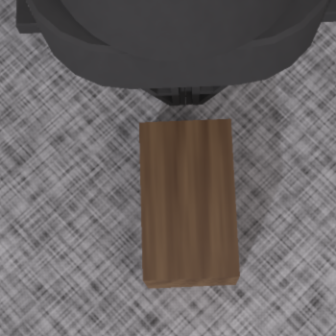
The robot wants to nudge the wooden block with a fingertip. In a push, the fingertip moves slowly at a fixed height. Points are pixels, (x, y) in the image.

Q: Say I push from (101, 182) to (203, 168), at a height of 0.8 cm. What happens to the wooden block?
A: It slides, and turns clockwise by about 50° (seen from above).
